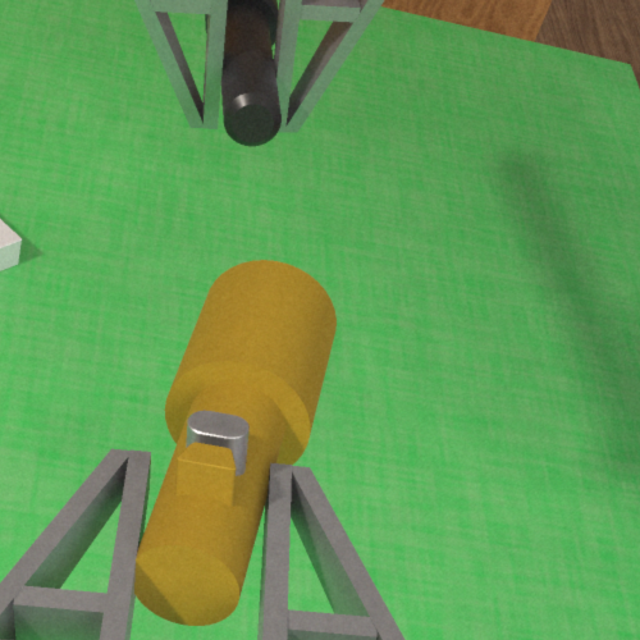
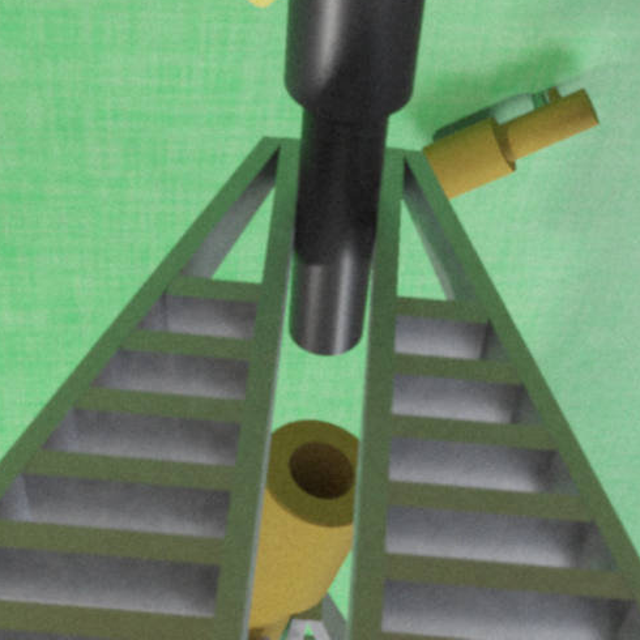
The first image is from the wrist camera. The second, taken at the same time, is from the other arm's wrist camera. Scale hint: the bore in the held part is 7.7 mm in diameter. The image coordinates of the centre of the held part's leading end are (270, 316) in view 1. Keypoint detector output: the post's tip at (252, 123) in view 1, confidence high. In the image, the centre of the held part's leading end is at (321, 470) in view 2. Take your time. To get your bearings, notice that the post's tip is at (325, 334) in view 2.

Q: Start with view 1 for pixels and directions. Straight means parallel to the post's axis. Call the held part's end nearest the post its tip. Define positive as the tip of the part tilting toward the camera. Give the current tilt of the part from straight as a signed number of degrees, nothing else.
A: -2
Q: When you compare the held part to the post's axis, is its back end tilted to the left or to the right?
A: left
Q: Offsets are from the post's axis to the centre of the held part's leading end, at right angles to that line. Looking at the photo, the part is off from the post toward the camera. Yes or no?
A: No
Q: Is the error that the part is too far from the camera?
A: Yes
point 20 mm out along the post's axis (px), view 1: (261, 207)
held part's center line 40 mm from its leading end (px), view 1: (188, 574)
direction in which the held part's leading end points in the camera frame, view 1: [0.19, -0.63, 0.76]
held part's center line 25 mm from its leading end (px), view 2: (262, 587)
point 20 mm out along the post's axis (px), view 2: (312, 466)
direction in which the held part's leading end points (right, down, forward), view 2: [0.32, -0.72, -0.62]
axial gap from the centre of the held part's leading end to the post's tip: 30.2 mm
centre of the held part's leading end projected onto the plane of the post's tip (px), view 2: (341, 280)
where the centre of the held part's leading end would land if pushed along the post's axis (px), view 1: (256, 178)
